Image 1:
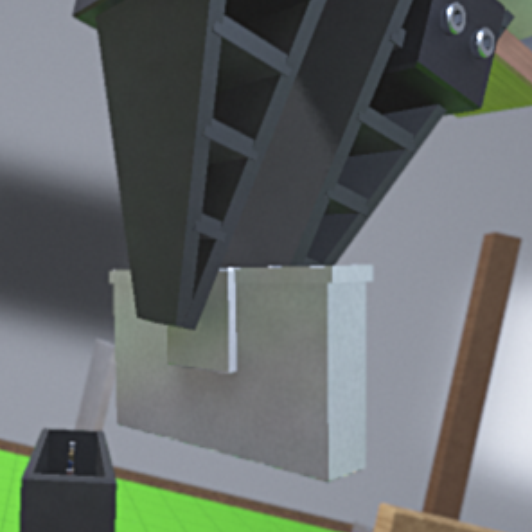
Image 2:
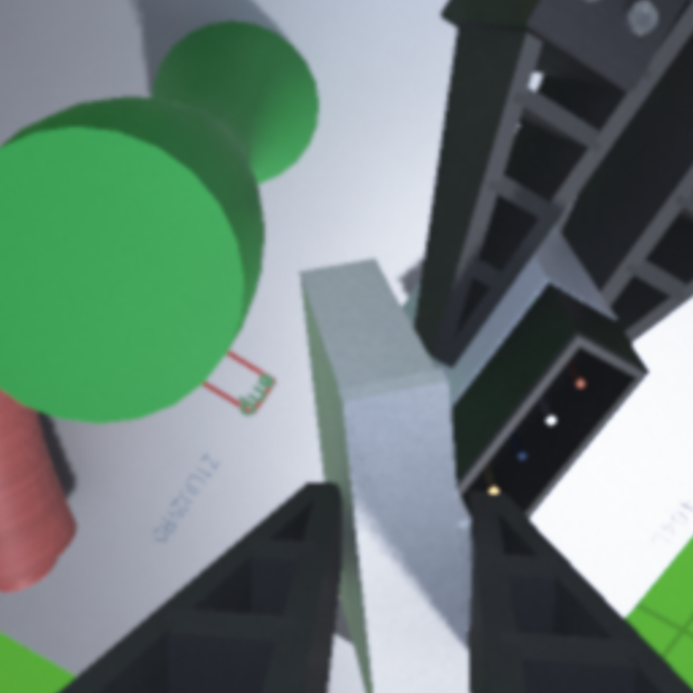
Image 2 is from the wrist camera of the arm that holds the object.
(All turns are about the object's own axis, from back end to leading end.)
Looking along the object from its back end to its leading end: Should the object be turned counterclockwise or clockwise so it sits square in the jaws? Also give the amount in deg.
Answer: 6 degrees clockwise
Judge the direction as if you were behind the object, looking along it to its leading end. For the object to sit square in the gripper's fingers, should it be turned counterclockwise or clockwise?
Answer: clockwise
